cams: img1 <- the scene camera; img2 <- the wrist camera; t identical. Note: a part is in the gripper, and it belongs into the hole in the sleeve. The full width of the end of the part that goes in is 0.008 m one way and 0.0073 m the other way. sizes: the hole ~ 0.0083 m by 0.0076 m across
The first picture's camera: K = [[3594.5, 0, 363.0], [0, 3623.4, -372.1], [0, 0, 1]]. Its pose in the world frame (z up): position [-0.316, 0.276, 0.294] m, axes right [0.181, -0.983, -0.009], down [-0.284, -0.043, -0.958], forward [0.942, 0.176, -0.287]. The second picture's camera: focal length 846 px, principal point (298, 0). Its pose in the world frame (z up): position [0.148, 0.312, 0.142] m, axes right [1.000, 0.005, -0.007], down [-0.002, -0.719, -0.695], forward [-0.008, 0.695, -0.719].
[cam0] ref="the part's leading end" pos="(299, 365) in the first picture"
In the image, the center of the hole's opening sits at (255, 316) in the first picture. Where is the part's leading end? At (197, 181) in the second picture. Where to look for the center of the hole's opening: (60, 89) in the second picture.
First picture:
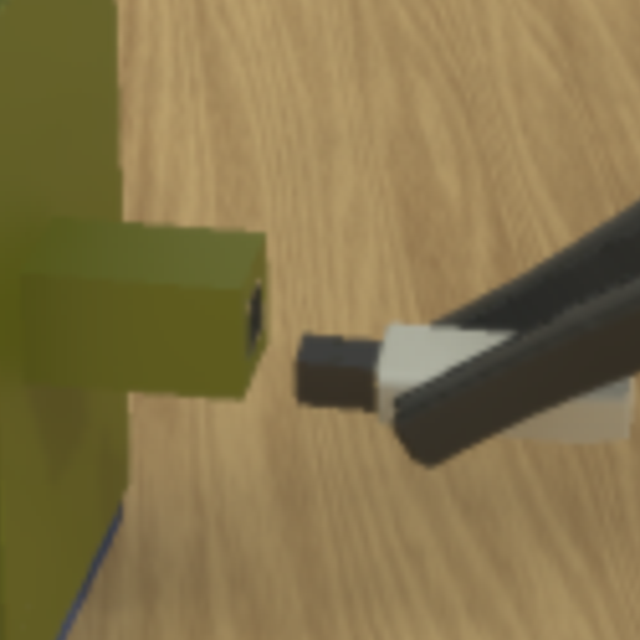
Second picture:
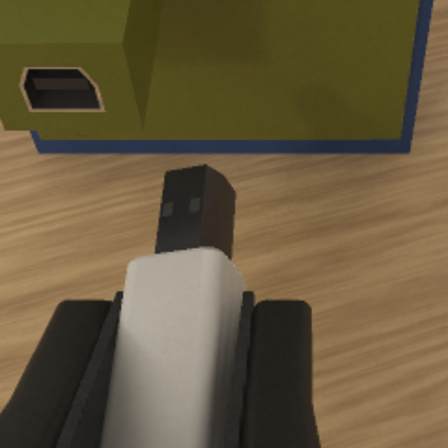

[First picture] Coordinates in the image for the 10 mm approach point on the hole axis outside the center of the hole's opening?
(326, 321)

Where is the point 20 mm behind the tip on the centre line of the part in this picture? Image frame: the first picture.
(438, 378)

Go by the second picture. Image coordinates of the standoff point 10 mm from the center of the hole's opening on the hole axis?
(41, 161)

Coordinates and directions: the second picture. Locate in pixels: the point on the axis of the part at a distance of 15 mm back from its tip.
(185, 294)

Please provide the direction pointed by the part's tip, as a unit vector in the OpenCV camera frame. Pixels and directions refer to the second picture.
[0.01, -0.73, 0.69]

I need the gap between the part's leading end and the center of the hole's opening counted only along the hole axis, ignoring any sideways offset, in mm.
3.0 mm

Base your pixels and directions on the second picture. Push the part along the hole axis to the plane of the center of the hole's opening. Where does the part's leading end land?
(199, 161)

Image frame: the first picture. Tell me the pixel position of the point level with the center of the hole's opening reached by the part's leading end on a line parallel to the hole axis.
(279, 364)

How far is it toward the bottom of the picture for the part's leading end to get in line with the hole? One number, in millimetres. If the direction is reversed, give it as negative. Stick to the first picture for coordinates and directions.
-6.3

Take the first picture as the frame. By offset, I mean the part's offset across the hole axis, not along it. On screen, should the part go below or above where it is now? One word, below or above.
above

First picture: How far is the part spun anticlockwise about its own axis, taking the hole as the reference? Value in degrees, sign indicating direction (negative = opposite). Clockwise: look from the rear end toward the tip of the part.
16.9

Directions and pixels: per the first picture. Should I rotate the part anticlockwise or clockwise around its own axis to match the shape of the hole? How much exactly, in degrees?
clockwise, 16.9 degrees

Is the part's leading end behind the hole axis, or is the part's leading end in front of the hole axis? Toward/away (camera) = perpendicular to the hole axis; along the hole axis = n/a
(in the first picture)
behind

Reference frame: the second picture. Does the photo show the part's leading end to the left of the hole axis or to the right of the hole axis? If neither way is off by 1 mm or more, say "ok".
right
